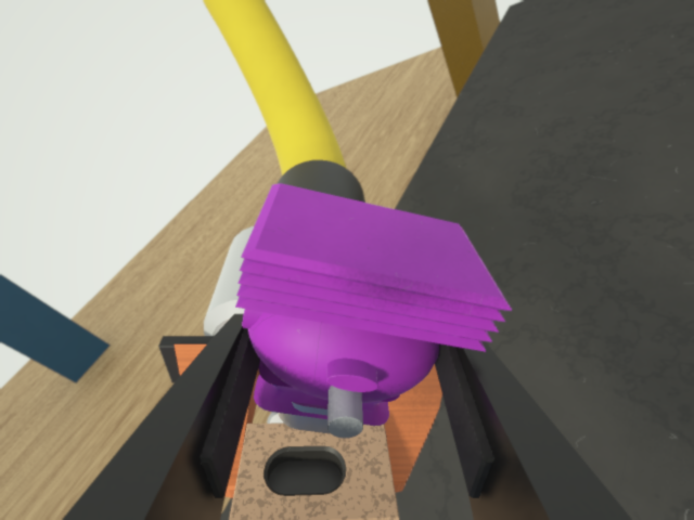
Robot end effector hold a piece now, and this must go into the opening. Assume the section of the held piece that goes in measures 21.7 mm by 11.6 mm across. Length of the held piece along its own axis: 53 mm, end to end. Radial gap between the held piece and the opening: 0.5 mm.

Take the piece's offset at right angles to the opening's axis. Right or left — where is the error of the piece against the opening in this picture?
Right
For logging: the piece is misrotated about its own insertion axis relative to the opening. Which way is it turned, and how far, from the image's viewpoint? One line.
clockwise 3 degrees
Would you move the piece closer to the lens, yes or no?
No
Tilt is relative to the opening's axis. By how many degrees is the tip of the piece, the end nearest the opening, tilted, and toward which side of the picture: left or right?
10° to the left
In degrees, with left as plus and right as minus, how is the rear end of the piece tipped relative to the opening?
-10°
